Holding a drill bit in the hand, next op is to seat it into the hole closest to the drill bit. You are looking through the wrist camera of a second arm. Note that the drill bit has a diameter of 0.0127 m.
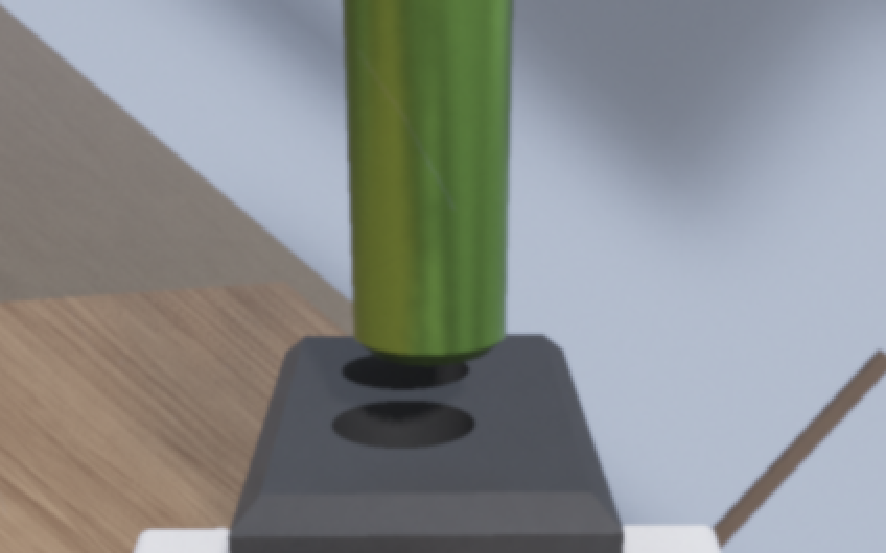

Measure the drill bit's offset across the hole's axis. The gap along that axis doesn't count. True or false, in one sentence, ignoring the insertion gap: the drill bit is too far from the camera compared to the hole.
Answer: False, it is not too far from the camera.
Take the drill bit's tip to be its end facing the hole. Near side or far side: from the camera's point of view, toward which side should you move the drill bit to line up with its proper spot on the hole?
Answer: Far side
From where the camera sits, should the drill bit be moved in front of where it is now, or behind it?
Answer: behind
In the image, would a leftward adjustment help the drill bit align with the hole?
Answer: Yes
